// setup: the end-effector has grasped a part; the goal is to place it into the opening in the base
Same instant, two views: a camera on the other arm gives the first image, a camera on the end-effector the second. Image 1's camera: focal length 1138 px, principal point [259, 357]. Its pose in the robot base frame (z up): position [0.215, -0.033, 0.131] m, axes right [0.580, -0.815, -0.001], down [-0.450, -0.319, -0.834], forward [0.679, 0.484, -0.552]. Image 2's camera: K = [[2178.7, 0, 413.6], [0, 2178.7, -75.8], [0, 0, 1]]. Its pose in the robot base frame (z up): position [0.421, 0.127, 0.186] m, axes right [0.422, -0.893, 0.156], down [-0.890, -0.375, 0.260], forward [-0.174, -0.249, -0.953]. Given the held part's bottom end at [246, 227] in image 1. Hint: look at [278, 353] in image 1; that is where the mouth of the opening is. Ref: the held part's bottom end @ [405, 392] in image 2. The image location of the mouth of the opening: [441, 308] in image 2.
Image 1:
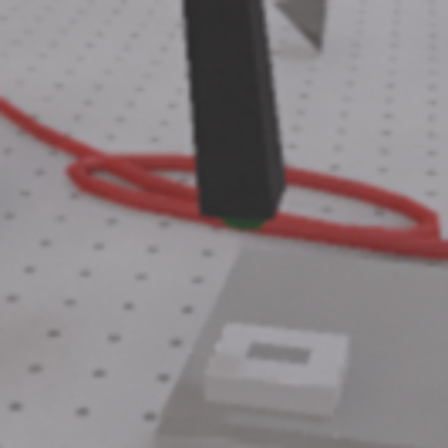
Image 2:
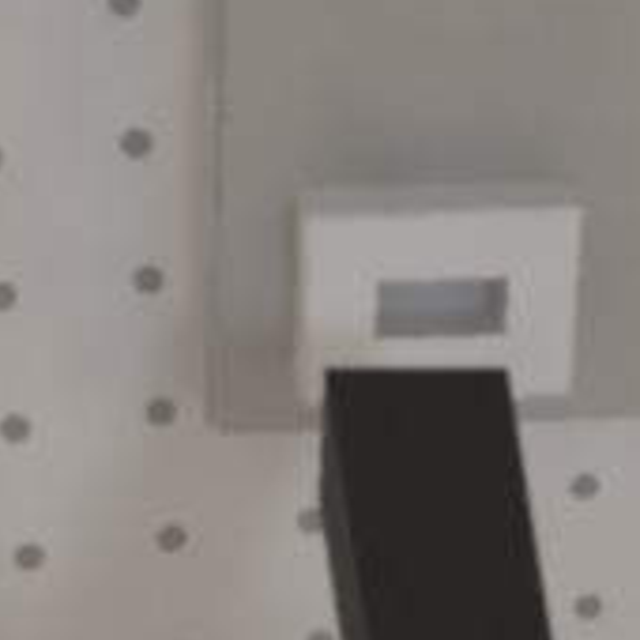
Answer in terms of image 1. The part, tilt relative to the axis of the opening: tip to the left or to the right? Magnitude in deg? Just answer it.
right, 4°
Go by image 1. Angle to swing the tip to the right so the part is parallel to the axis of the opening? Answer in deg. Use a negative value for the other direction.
-4
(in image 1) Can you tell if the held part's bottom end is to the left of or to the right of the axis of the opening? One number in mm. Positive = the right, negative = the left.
-5.9
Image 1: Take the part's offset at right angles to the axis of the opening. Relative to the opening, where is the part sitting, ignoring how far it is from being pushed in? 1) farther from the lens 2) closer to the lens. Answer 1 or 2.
1
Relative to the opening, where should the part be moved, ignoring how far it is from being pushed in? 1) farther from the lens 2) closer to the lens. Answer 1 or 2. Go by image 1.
2
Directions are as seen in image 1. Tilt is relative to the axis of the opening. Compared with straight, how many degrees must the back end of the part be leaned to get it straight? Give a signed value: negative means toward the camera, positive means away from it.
+6°
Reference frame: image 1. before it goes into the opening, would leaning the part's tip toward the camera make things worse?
no
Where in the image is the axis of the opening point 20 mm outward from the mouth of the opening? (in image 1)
[279, 257]
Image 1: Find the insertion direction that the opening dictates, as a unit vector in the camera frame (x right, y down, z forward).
[0.00, 0.83, 0.55]
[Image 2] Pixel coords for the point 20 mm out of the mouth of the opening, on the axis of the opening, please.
[485, 418]
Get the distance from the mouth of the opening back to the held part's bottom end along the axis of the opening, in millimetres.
23.1 mm
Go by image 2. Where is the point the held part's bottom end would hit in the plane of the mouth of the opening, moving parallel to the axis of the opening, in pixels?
[364, 266]
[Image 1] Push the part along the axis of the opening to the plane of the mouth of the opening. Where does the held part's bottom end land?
[247, 337]
